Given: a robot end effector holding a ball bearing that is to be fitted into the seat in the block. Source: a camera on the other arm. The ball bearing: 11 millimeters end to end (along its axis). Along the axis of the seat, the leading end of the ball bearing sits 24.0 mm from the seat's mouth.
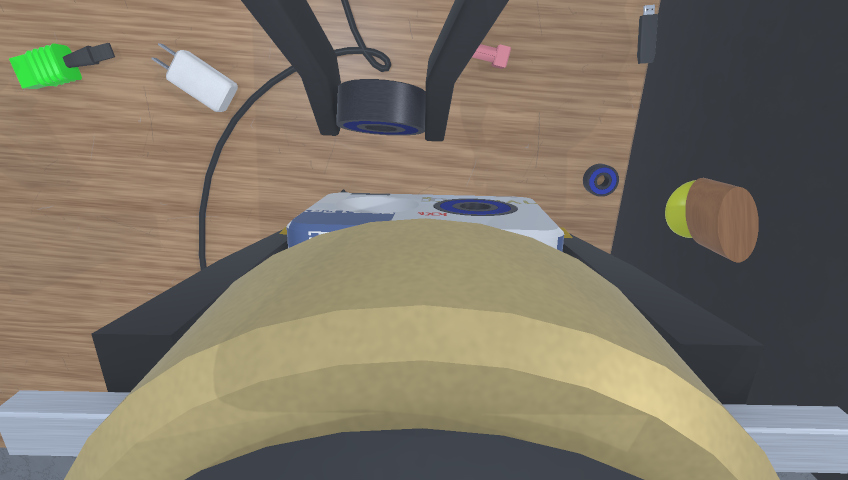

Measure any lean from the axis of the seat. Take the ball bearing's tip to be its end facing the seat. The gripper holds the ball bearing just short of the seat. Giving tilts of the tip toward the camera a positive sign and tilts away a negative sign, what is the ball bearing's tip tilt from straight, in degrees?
+11°

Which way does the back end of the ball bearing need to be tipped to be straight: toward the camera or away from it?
The back end needs to be tipped toward the camera.

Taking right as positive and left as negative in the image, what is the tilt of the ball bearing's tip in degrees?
-4°

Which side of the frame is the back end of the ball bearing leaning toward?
Right

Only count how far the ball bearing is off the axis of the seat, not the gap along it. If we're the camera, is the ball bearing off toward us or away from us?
toward us
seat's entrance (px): [377, 204]
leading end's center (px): [381, 128]
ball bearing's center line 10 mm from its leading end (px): [382, 94]
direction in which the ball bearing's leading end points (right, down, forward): [-0.06, 0.99, 0.09]
